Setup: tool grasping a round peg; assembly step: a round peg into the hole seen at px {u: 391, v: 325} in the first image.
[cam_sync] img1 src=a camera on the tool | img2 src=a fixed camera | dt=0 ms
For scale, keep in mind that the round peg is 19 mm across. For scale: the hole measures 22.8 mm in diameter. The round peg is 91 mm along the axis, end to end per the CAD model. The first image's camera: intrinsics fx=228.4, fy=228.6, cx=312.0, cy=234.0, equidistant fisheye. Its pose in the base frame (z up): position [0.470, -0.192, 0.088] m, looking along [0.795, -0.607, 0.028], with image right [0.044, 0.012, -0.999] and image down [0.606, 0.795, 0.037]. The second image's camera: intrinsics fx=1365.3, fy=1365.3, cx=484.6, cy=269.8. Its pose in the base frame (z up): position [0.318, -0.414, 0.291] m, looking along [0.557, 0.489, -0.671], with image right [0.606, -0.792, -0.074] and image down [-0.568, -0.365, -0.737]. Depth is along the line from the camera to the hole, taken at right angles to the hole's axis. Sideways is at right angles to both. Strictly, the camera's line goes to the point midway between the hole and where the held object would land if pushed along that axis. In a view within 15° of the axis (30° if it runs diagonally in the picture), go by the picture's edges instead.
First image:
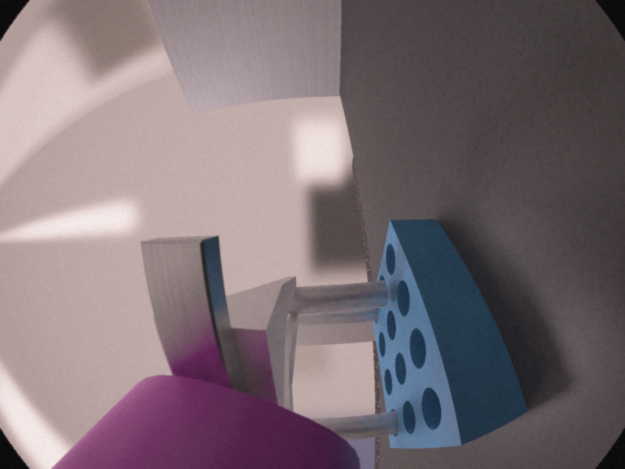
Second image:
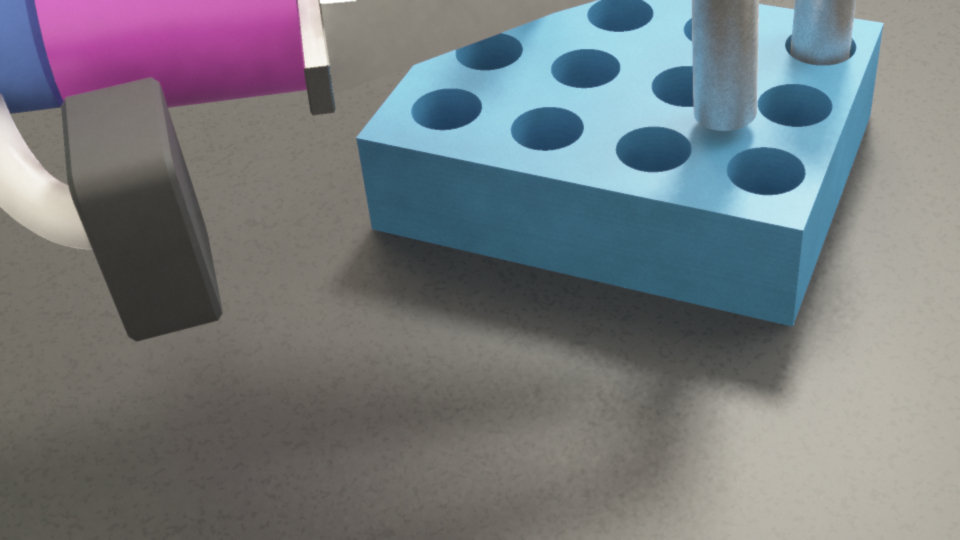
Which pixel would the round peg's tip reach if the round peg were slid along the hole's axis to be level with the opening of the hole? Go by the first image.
(391,293)

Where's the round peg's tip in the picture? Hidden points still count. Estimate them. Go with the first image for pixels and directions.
(384,293)

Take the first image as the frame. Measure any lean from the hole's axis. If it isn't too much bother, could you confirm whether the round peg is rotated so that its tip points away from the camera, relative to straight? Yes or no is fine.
Yes

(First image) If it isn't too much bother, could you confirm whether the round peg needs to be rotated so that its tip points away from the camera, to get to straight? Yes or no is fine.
No

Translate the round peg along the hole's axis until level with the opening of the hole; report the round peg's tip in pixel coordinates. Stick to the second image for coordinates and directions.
(724,126)

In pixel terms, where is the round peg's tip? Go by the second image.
(725,111)

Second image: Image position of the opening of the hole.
(687,86)

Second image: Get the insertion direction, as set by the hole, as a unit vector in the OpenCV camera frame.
[0.07, 0.74, 0.67]

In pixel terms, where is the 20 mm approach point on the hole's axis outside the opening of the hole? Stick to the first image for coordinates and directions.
(364,328)

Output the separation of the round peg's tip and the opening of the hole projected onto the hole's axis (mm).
6

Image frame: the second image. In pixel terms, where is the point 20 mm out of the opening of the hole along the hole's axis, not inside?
(689,32)

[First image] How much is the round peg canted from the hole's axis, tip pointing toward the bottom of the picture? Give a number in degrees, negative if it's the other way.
-2

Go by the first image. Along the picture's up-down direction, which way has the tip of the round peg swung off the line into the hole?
Upward

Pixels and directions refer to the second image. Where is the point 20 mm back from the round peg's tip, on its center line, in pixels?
(725,56)

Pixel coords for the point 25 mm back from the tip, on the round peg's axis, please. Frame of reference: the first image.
(349,297)
